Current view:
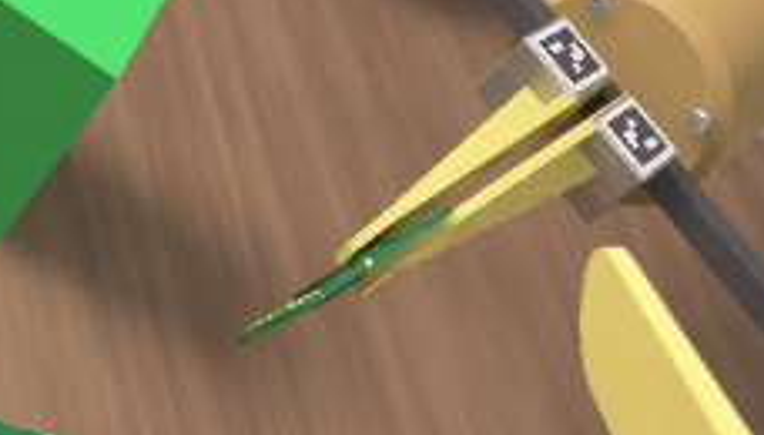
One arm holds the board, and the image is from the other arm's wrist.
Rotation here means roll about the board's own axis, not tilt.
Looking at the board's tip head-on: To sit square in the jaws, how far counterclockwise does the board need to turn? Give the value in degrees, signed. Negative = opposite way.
10
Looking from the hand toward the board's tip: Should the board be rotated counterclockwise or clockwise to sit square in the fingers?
clockwise
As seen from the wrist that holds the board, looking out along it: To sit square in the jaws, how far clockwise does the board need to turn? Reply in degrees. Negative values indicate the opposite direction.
10
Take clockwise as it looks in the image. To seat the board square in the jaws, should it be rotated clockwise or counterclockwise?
counterclockwise
